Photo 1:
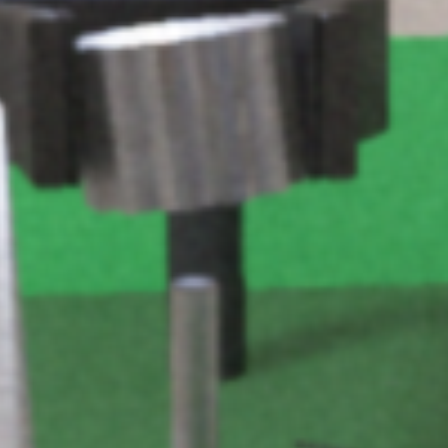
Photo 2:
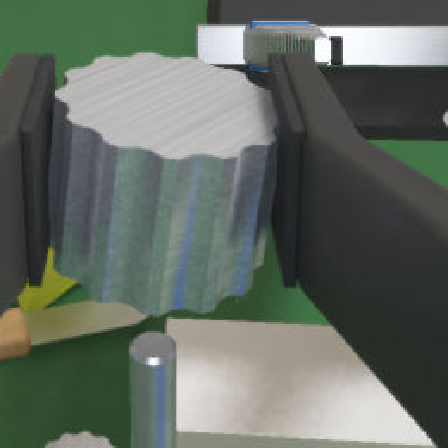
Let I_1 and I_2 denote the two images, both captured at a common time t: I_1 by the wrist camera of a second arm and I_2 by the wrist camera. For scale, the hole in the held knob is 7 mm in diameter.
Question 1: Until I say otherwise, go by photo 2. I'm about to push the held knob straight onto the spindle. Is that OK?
Not yet. Swing the held knob's top 6.6° left, pivoting on its bottom. Move the held knob 4.1 mm toward the camera. Then push it straight on.
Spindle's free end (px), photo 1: (193, 282)
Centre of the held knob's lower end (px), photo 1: (196, 190)
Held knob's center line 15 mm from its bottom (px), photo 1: (182, 82)
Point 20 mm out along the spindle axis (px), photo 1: (192, 141)
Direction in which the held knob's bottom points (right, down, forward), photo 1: [0.12, 0.98, 0.14]
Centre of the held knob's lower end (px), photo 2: (152, 241)
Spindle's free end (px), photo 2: (153, 344)
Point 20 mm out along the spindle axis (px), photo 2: (152, 219)
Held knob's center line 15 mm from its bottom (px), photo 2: (164, 147)
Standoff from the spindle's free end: 13.8 mm
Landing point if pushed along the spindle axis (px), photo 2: (153, 324)
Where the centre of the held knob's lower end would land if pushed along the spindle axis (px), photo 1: (197, 288)
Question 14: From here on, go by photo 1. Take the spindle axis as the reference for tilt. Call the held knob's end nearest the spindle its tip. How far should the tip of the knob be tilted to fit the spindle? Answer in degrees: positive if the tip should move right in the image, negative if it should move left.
-6.7°
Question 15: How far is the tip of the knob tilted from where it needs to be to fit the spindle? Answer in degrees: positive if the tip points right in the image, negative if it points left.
+6.7°
